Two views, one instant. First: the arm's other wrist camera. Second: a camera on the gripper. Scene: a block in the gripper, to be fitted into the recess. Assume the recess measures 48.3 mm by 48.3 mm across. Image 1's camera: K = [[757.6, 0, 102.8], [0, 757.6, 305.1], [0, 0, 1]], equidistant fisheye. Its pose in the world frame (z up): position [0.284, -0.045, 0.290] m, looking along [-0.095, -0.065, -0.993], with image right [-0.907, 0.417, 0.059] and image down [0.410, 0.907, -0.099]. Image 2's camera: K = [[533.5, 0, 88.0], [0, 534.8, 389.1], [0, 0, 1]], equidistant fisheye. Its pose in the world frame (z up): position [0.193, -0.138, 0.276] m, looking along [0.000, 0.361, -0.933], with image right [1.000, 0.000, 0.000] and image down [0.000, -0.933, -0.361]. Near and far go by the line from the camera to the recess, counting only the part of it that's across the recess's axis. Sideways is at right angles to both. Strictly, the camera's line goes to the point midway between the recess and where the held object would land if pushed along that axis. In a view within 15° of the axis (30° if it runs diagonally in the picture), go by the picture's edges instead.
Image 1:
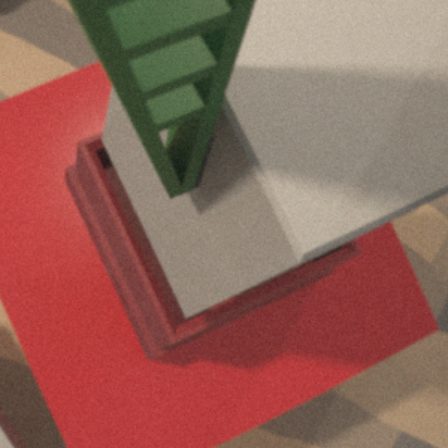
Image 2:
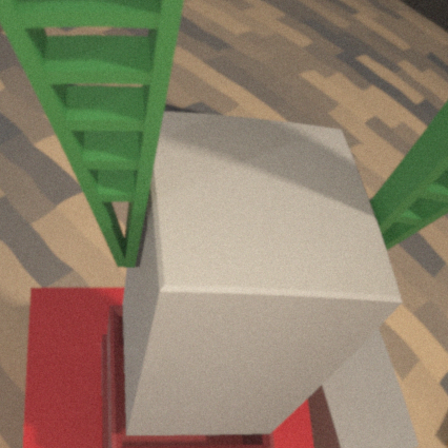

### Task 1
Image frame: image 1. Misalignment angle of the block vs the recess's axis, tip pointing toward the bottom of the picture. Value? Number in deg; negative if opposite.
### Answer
0
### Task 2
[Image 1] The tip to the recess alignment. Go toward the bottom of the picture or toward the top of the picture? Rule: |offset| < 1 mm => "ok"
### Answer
ok
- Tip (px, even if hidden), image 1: (230, 189)
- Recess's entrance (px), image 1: (223, 197)
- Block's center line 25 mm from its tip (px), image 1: (256, 160)
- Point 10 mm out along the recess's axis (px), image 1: (232, 187)
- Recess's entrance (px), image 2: (190, 375)
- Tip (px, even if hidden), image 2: (194, 367)
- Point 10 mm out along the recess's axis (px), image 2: (196, 364)
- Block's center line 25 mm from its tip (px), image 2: (210, 332)
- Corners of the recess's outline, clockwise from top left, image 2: (118, 313), (249, 315), (265, 442), (122, 444)
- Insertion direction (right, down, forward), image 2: [0.00, 0.36, 0.93]
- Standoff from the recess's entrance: 7.4 mm
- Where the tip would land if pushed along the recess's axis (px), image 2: (190, 376)
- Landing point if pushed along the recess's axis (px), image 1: (223, 197)
